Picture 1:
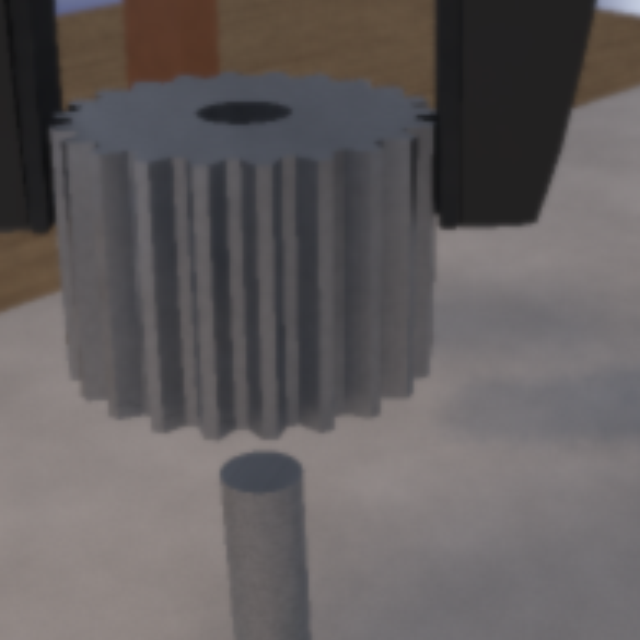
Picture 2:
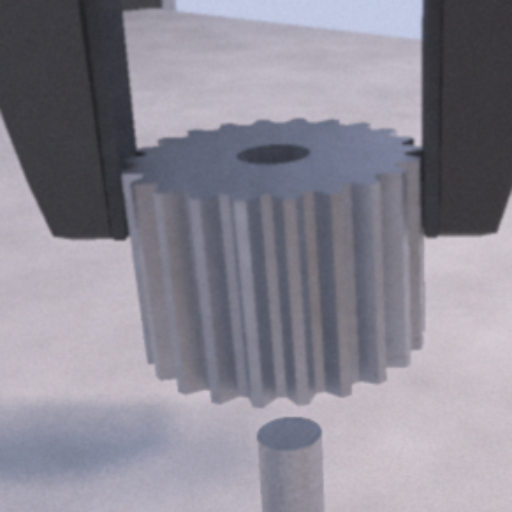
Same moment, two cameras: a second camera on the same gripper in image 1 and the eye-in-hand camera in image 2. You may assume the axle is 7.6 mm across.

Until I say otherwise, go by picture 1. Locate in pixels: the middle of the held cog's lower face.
(250, 354)
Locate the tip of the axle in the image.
(261, 471)
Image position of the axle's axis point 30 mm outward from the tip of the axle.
(243, 155)
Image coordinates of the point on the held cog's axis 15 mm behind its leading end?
(245, 189)
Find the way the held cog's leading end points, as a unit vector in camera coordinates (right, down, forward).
[-0.01, 0.94, 0.34]
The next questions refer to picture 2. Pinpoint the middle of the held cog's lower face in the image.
(287, 336)
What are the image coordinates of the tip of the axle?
(289, 433)
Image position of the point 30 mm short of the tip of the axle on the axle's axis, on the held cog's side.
(276, 189)
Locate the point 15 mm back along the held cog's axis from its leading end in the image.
(278, 212)
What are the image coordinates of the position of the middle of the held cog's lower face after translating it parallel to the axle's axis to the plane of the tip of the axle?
(292, 429)
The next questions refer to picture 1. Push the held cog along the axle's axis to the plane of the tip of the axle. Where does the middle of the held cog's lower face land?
(257, 476)
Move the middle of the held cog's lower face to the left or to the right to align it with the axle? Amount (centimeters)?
0.0 cm
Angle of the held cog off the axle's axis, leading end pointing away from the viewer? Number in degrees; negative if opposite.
-1
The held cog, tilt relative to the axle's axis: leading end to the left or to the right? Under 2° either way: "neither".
neither
